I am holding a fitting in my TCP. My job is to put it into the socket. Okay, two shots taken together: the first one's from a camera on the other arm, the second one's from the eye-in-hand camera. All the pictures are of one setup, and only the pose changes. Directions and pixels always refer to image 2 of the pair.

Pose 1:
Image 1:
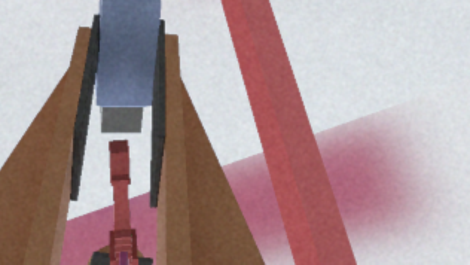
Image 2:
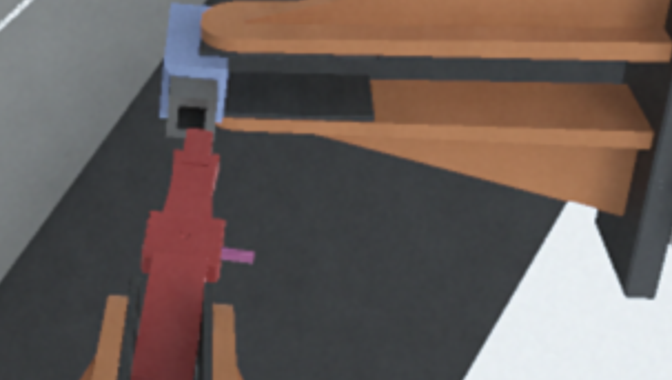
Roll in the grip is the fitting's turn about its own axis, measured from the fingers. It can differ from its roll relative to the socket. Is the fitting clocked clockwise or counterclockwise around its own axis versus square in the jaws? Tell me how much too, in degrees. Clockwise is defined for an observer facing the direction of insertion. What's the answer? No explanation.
0°
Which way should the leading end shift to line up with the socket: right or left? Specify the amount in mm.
Left, 1.6 mm
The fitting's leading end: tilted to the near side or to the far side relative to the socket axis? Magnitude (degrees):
Near side, 6°
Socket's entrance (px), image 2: (191, 118)
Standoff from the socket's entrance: 5.6 mm

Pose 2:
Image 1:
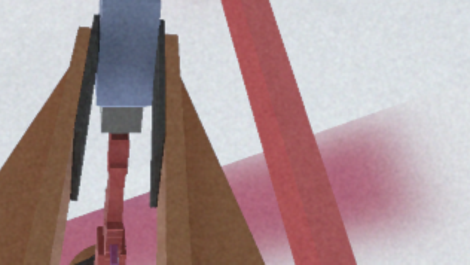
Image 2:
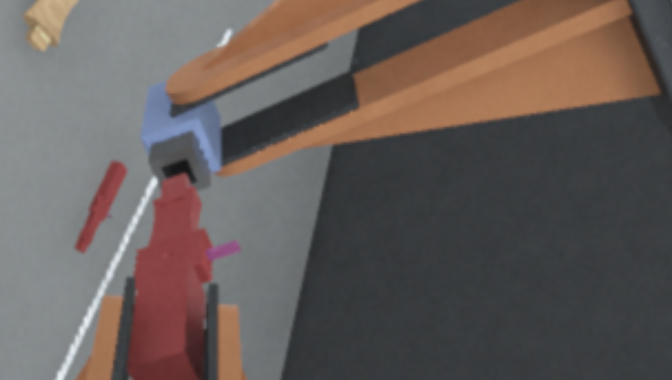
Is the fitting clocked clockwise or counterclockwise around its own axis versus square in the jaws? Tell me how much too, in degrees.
Counterclockwise, 26°
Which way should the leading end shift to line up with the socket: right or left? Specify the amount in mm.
Left, 0.1 mm
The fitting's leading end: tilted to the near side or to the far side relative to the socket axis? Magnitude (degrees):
0°
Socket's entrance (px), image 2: (179, 174)
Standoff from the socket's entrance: 3.7 mm

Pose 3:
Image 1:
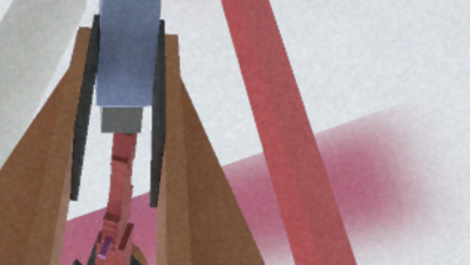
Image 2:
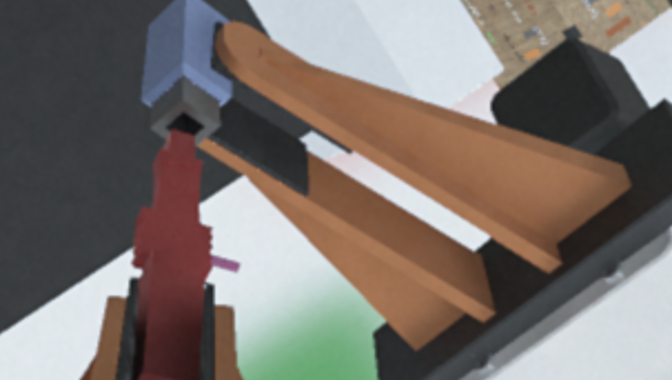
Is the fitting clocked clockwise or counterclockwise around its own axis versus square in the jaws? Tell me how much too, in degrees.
Clockwise, 16°
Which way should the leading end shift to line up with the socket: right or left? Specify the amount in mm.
Right, 0.9 mm
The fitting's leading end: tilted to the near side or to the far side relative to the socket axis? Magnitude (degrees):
Far side, 1°
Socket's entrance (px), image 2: (185, 127)
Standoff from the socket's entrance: 2.2 mm
